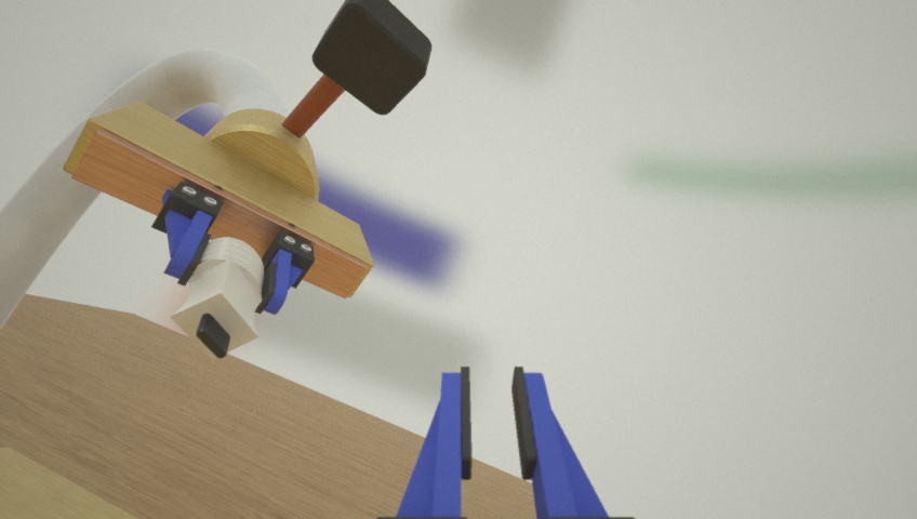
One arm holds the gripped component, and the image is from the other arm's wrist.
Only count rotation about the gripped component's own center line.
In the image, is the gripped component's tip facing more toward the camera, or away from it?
toward

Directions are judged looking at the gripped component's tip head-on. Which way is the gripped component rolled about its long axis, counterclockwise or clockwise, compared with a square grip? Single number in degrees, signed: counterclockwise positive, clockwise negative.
-31.6
